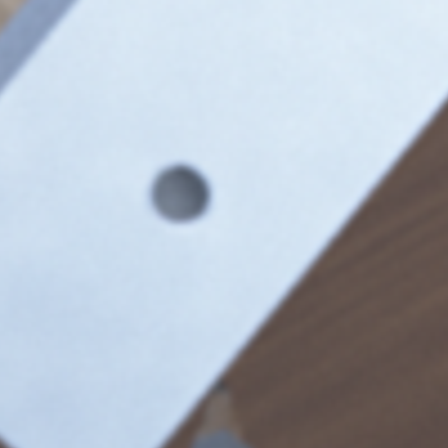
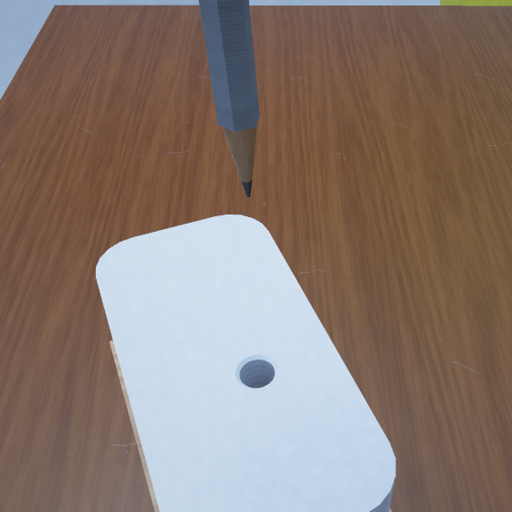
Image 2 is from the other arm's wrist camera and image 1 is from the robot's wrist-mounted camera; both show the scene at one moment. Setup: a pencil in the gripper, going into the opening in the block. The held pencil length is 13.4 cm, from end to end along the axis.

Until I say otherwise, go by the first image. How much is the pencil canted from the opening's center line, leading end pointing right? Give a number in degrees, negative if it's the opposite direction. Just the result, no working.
0
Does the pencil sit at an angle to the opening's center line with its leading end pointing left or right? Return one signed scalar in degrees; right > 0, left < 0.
0
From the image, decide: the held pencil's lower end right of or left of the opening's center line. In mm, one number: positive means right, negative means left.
5.7
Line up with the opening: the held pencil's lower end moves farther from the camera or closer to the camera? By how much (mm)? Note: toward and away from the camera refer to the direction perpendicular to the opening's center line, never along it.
0.5 mm farther
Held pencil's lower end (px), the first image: (220, 382)
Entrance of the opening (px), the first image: (180, 197)
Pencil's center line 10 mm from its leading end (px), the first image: (220, 433)
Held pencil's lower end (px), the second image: (248, 196)
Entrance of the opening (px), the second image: (256, 371)
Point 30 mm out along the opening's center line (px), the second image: (243, 283)
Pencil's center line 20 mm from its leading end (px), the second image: (235, 93)
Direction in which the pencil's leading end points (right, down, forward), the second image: [-0.04, 0.66, 0.75]
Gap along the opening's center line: 47.5 mm
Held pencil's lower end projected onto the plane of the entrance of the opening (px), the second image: (268, 354)
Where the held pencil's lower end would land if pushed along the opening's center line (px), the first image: (220, 195)
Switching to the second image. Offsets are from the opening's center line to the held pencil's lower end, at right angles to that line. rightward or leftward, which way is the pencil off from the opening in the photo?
rightward
